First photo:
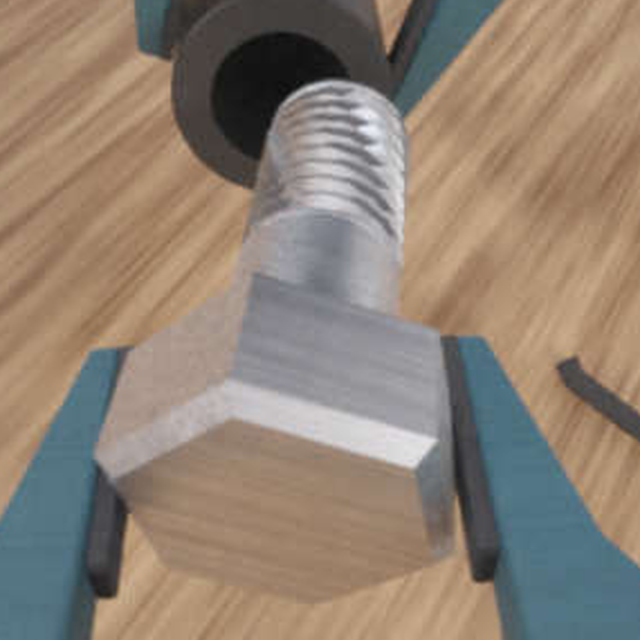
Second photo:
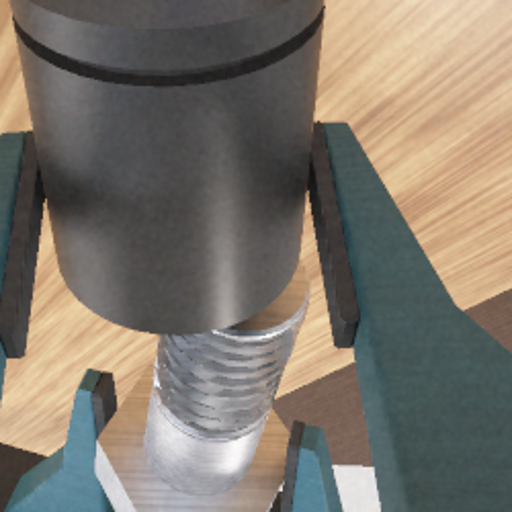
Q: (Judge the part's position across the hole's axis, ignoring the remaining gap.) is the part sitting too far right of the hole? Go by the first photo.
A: yes
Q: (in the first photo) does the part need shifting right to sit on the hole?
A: no
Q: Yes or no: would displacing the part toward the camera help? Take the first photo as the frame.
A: Yes
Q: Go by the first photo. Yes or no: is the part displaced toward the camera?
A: No
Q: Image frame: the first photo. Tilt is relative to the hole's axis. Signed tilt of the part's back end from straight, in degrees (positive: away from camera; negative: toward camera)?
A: +2°
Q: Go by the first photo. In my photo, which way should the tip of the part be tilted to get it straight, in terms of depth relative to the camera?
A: Away from the camera
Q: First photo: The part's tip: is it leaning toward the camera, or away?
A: toward
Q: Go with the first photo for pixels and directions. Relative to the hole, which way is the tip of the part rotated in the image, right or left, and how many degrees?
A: Right, 8 degrees
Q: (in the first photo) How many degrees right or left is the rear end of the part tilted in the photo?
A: 8° left.
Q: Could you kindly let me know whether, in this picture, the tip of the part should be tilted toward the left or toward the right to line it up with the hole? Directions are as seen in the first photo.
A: The tip should be tilted toward the left.
